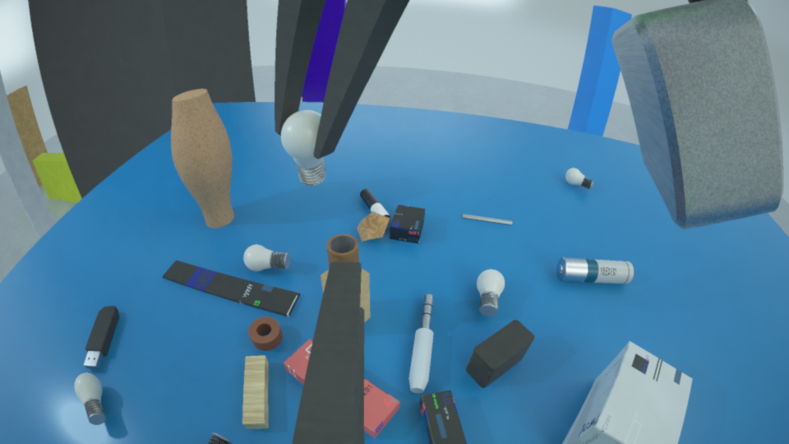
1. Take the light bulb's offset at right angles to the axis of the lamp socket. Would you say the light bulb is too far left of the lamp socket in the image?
Yes
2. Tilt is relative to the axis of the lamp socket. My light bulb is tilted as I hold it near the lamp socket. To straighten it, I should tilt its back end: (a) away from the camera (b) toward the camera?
a
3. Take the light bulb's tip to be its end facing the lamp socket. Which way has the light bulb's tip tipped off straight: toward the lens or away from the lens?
Away from the lens, by 20°.
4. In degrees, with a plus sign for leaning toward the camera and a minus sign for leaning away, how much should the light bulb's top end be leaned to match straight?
-20°
